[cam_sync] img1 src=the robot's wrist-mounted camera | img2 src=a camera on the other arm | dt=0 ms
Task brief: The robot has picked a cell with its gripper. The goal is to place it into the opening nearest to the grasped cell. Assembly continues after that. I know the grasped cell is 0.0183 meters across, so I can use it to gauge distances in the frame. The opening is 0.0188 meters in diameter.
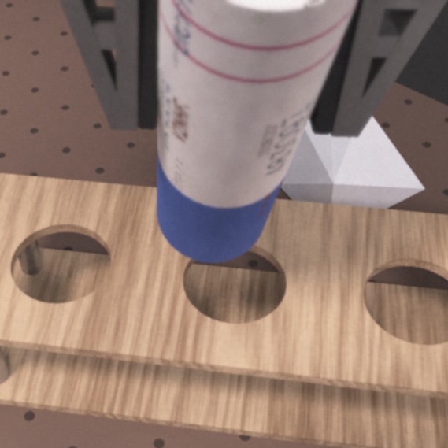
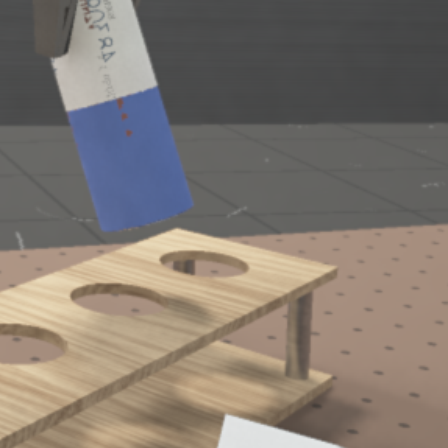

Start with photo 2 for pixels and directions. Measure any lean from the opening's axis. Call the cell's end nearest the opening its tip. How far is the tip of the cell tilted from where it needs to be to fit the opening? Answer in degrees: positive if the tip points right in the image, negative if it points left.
+19°
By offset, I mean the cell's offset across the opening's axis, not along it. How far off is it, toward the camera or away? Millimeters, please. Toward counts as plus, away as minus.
-2.9 mm
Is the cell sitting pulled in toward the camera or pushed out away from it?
Pushed out away from the camera, 2.9 mm.
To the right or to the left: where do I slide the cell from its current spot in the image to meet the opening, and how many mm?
To the left, 4.8 mm
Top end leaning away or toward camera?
away
